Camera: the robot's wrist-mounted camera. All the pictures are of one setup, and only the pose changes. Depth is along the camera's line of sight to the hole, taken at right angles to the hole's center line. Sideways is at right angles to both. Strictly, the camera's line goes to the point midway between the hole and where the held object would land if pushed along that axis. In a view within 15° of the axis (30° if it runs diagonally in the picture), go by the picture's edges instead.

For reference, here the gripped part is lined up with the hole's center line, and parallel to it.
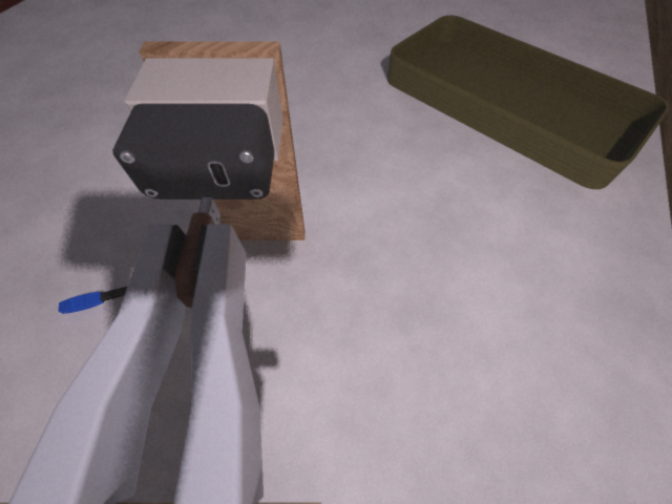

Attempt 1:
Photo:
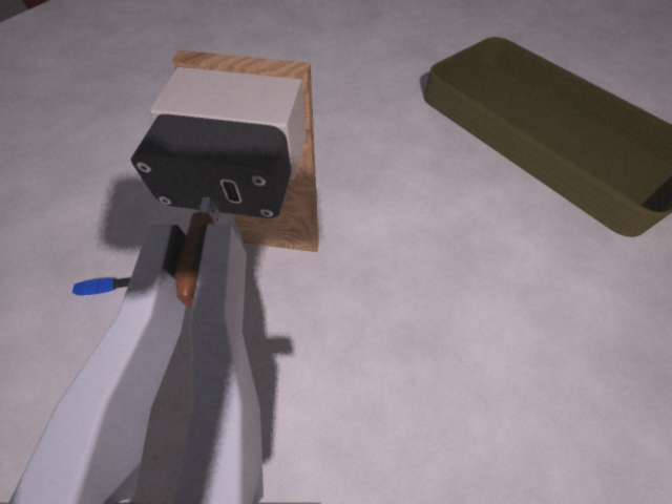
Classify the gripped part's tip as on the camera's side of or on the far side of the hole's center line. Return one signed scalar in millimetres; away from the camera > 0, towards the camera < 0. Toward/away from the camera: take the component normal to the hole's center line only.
-1.7

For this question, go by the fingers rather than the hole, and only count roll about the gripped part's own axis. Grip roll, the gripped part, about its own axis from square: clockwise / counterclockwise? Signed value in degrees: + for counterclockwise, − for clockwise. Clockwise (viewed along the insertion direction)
0

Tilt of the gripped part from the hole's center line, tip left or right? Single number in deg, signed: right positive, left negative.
-7

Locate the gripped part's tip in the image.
(211, 206)

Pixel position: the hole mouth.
(231, 191)

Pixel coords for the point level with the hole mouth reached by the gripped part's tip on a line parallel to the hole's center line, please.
(220, 184)

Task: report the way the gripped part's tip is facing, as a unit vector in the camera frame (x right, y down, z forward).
[0.00, -0.86, 0.51]

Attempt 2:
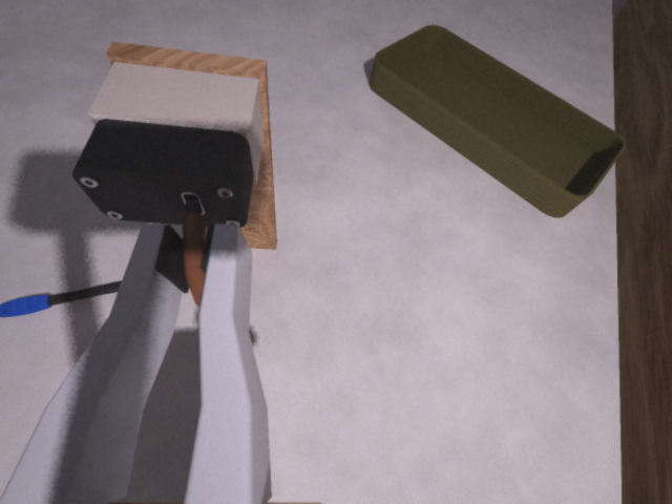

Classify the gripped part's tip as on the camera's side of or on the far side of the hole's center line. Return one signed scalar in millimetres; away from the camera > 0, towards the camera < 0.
1.6

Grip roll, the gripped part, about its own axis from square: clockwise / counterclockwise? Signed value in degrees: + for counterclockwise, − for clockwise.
-9

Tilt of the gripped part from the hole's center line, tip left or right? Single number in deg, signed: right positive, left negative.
-12

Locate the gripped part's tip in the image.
(193, 209)

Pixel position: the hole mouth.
(193, 204)

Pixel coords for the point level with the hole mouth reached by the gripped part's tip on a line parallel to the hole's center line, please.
(194, 206)

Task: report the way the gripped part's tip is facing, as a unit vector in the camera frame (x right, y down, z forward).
[-0.29, -0.80, 0.53]

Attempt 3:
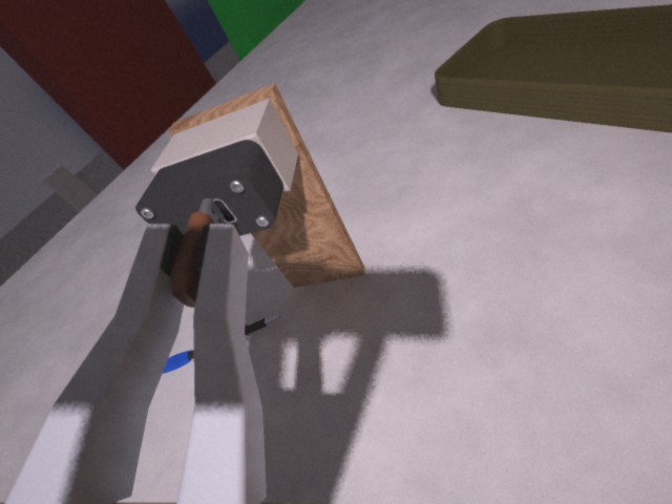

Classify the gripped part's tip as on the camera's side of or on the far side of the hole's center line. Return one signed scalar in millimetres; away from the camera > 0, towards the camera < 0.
-8.1

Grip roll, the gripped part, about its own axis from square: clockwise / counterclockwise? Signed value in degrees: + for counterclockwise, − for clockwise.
10

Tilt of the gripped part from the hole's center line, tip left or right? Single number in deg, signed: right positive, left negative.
-4

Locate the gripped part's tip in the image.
(213, 208)

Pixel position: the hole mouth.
(223, 211)

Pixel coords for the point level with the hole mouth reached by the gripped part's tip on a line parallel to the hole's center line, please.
(219, 194)

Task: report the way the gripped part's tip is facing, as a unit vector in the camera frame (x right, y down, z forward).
[0.02, -0.83, 0.56]

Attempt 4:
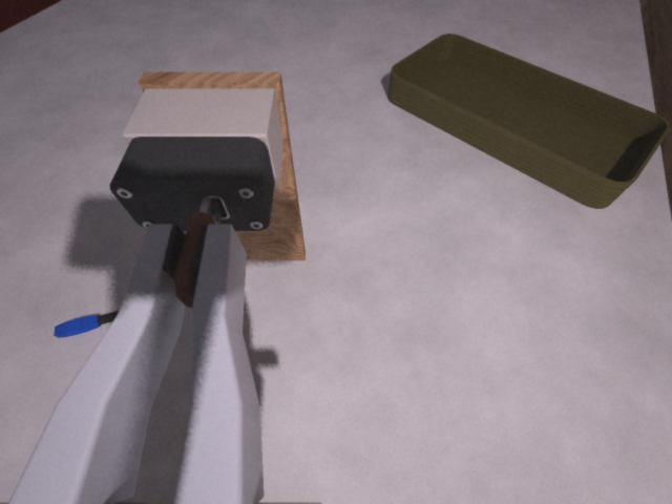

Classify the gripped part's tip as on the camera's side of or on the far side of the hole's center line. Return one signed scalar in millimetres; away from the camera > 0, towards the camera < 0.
-3.6

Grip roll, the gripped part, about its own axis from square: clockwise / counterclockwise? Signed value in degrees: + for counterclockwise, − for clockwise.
2

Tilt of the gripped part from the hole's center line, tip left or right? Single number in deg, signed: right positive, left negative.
0

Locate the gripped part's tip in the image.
(211, 207)

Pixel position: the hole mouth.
(218, 208)

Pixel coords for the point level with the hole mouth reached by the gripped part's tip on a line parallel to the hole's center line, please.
(213, 200)

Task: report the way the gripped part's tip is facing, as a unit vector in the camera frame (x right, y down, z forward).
[0.00, -0.85, 0.53]
